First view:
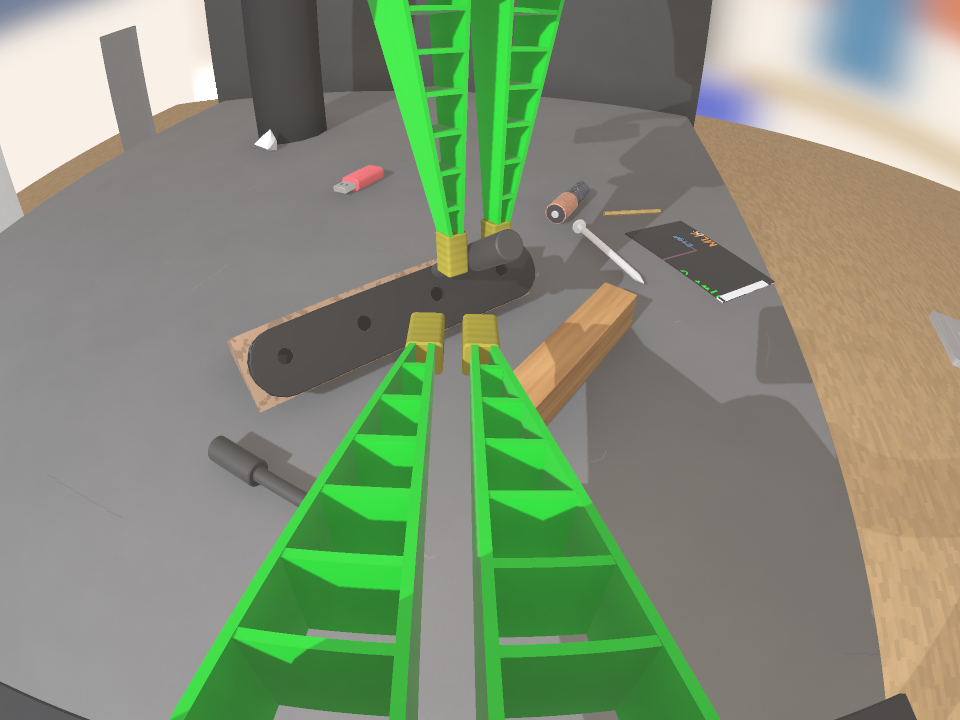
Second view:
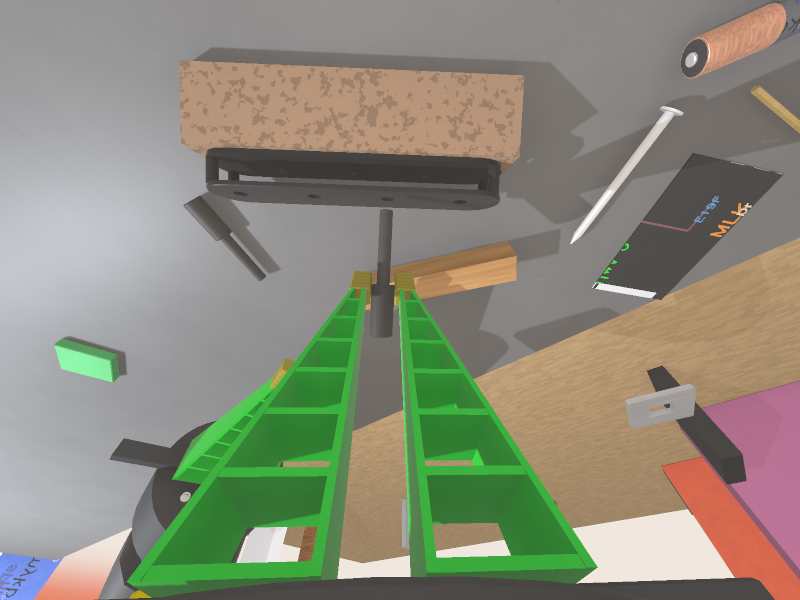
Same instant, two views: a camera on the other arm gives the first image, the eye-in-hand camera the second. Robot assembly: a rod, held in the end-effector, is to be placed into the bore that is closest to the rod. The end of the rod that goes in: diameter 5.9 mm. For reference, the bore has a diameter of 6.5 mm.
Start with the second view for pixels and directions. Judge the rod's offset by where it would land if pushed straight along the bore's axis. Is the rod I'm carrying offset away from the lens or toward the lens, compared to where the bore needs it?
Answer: It's offset toward the lens.
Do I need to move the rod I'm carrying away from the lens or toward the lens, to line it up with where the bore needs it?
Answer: I need to move it away from the lens.
